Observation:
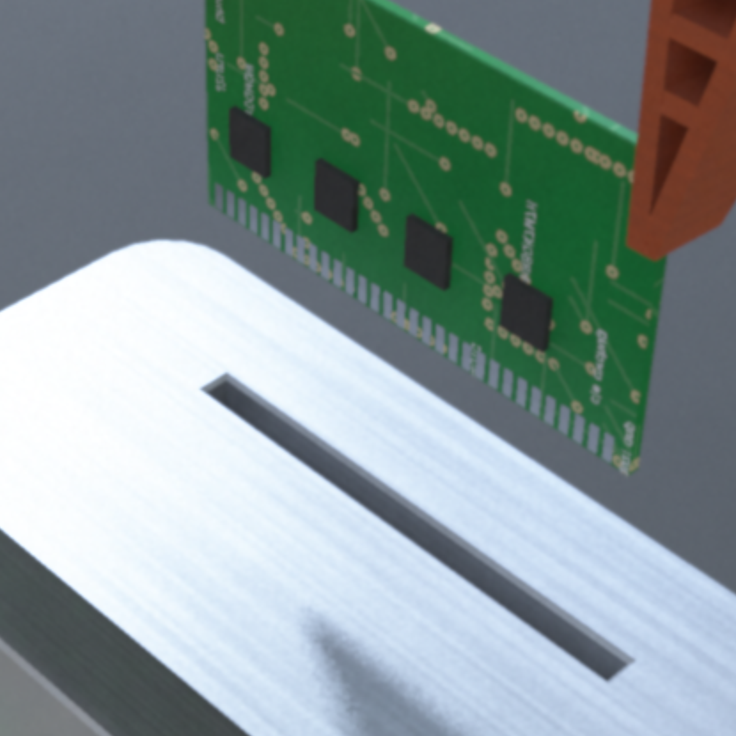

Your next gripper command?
It's lined up and straight, so slide it straight in.
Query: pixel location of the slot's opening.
[403, 515]
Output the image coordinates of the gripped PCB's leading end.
[408, 328]
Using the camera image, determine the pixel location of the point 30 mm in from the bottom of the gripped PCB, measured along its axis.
[419, 103]
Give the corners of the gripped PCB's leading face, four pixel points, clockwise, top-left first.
[214, 209], [224, 203], [629, 464], [619, 472]
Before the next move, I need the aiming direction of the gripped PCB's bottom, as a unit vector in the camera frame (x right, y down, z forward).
[-0.05, 0.80, 0.59]
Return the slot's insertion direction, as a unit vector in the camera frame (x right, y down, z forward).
[-0.05, 0.80, 0.59]
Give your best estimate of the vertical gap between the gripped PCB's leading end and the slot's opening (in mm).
29.2 mm
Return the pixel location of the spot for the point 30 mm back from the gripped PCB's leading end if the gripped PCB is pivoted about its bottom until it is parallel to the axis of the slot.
[419, 103]
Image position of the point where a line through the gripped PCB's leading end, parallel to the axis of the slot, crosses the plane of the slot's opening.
[398, 518]
